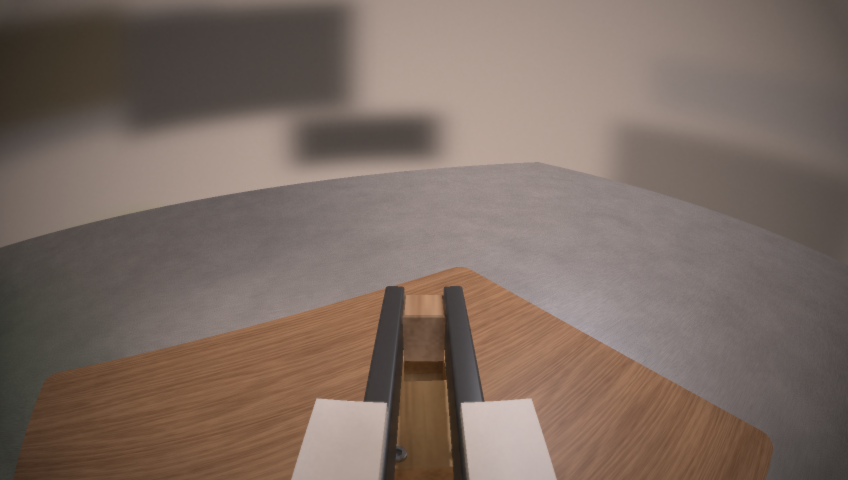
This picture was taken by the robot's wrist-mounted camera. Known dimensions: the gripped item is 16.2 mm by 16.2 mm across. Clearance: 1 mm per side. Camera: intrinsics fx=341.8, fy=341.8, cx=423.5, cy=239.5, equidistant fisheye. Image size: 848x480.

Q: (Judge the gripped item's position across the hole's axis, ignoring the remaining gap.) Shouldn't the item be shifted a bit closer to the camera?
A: Yes
